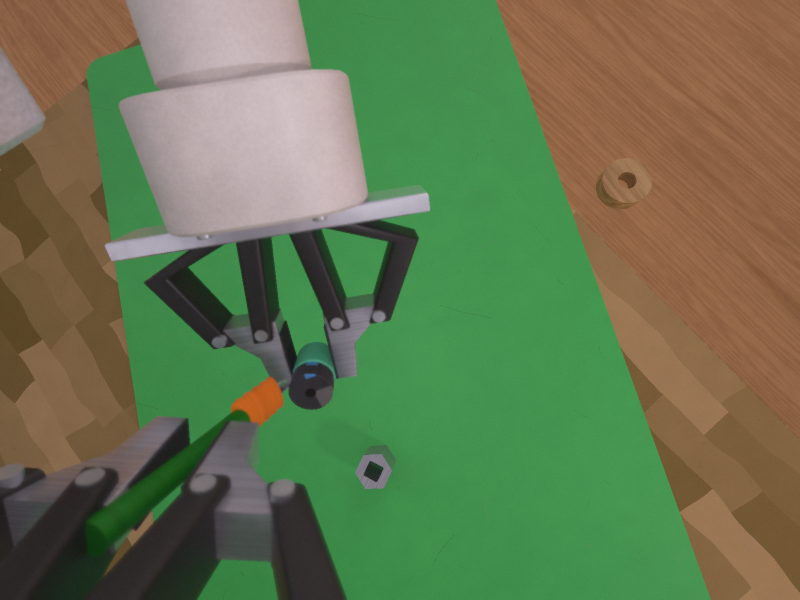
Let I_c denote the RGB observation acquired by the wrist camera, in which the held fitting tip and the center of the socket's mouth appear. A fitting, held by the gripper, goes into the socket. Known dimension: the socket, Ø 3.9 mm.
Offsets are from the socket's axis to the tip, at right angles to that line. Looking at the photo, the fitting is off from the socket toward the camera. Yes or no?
Yes
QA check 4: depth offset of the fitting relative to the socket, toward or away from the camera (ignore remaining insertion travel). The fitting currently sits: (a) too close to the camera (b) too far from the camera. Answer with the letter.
a
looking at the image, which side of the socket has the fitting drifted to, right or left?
left
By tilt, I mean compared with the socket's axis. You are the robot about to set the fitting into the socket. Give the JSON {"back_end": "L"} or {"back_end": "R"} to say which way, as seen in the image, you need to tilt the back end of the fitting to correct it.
{"back_end": "R"}
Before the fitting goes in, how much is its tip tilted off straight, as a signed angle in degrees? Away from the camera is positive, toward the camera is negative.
+10°
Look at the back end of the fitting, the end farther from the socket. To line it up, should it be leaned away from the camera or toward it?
Away
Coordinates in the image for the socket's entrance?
(310, 392)
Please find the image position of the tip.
(284, 384)
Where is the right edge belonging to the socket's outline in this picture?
(316, 393)
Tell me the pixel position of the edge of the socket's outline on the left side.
(305, 391)
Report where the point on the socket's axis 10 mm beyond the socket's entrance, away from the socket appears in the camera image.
(307, 411)
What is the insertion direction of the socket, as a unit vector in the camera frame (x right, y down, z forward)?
[-0.09, -0.41, 0.91]
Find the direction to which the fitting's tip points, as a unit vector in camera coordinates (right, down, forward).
[0.18, -0.16, 0.97]
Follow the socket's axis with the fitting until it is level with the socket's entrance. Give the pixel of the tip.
(285, 382)
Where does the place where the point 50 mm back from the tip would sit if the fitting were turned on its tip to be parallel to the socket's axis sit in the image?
(246, 514)
